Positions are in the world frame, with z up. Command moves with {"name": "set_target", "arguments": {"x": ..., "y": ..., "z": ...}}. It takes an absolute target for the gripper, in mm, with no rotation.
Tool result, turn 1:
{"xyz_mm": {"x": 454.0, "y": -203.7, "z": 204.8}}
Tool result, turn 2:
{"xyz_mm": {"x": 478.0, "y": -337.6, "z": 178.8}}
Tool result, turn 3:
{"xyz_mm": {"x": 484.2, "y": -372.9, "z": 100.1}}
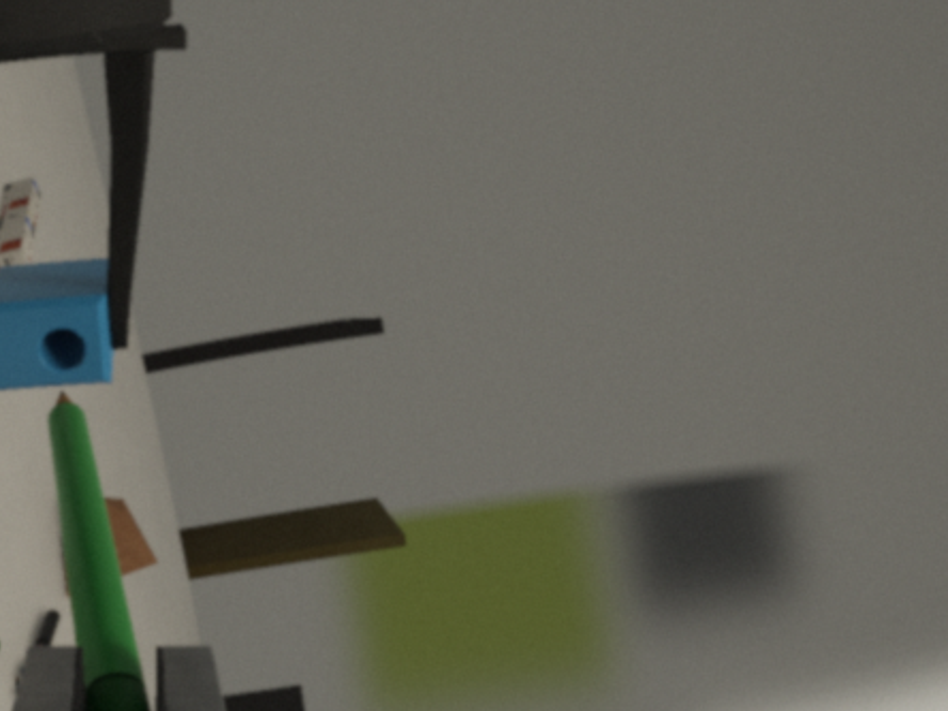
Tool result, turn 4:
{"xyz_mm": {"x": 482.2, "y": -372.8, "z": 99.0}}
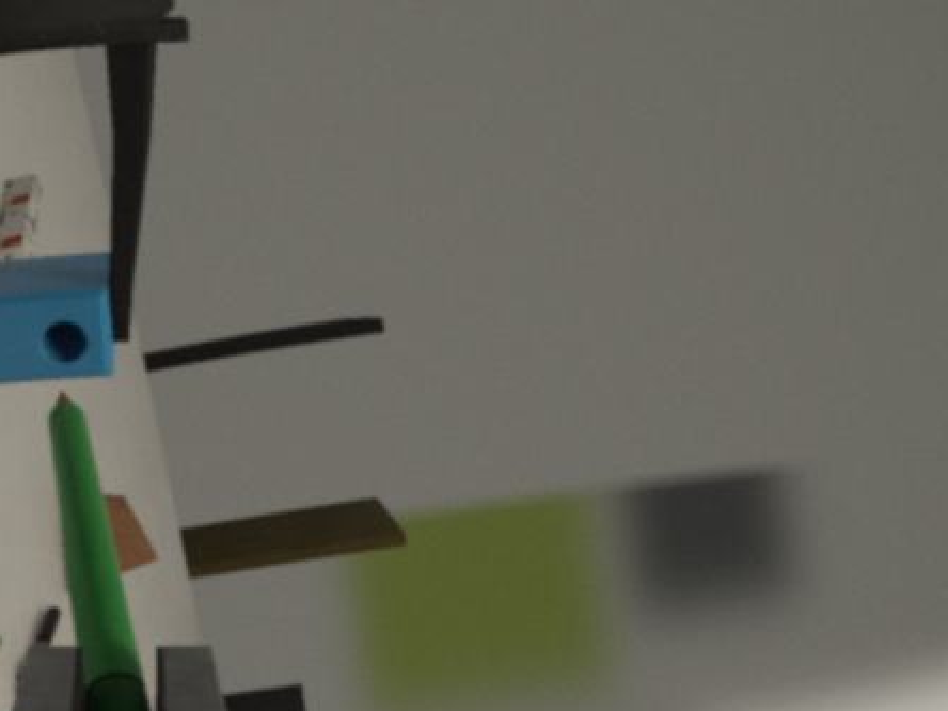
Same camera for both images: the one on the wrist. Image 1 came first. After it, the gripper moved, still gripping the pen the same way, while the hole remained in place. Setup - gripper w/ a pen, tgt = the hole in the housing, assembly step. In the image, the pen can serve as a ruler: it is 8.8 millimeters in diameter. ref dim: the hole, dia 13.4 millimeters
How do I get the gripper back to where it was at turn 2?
{"name": "set_target", "arguments": {"x": 478.0, "y": -337.6, "z": 178.8}}

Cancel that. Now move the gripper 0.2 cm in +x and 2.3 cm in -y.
{"name": "set_target", "arguments": {"x": 484.2, "y": -395.8, "z": 99.0}}
